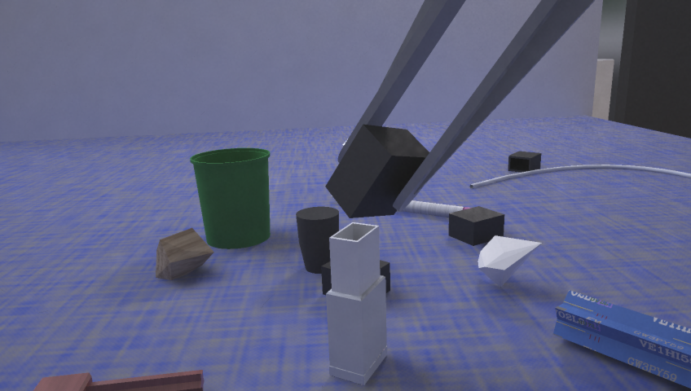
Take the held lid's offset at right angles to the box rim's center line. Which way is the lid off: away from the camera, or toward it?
toward
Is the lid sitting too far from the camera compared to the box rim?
No
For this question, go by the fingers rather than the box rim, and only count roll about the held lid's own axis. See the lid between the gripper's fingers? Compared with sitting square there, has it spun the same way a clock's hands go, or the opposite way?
It has spun the same way as a clock's hands, by 21°.
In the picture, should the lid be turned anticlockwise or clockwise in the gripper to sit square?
anticlockwise
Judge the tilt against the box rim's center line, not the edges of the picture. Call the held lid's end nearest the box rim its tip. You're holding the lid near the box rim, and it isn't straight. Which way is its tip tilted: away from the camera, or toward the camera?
away
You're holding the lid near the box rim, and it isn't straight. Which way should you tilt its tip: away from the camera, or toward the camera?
toward
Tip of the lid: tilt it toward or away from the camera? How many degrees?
Toward, 18°
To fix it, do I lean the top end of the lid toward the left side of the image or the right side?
Left side
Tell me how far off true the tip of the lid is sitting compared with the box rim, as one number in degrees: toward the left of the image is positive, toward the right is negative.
30°
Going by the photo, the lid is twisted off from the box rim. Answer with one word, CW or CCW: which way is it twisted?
CW
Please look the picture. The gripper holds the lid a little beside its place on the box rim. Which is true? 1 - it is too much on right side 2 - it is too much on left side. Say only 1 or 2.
1
